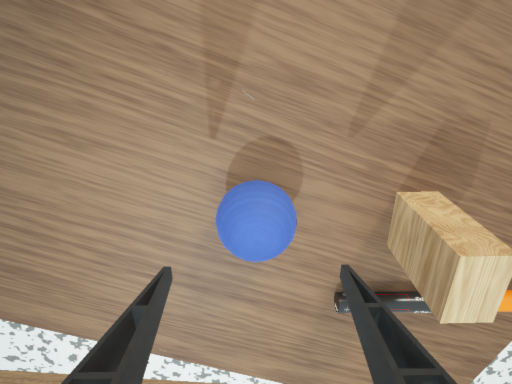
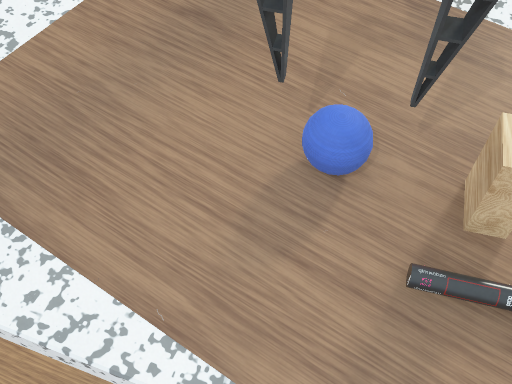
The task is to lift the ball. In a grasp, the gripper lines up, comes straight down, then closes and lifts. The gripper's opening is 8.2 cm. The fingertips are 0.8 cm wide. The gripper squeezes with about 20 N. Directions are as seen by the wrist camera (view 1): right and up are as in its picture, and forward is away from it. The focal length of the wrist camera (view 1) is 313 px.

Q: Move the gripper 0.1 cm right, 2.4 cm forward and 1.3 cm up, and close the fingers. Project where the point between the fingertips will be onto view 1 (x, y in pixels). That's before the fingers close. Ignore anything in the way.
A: (257, 237)

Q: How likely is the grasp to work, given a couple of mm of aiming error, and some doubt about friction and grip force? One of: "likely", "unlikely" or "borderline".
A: unlikely

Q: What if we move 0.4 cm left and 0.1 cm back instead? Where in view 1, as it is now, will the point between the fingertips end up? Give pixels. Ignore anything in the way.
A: (247, 272)

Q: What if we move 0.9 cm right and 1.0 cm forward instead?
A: (273, 266)

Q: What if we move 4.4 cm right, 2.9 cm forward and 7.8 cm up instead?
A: (332, 123)
